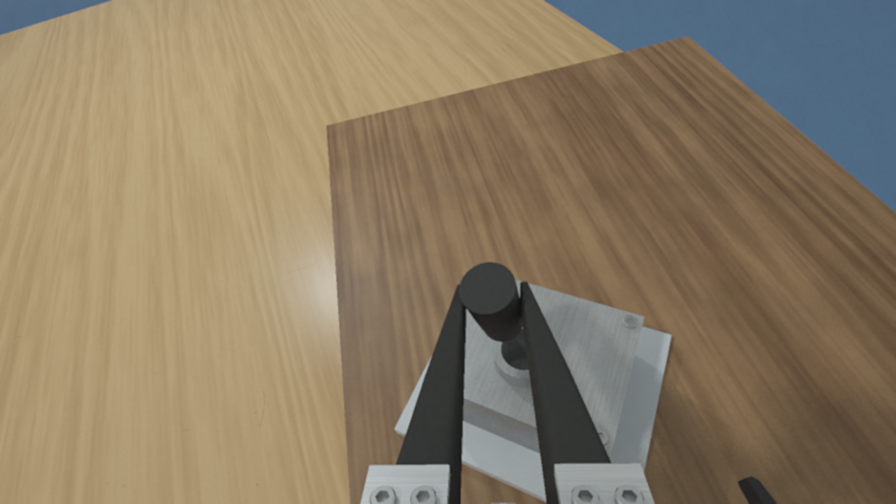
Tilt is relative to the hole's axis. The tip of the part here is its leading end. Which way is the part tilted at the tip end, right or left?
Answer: Right
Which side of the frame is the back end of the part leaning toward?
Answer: Left
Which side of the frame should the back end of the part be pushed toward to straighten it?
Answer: Right
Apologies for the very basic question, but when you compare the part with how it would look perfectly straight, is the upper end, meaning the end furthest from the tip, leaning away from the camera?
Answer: No
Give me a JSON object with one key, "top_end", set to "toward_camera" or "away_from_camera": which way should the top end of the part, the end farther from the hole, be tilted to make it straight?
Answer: {"top_end": "away_from_camera"}
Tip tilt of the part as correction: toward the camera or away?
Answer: As correction, the tip should be tilted 6° toward the camera.
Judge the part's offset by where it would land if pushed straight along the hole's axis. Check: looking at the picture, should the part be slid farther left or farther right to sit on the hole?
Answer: Farther right
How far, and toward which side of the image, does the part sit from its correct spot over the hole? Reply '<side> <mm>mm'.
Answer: left 8.0mm
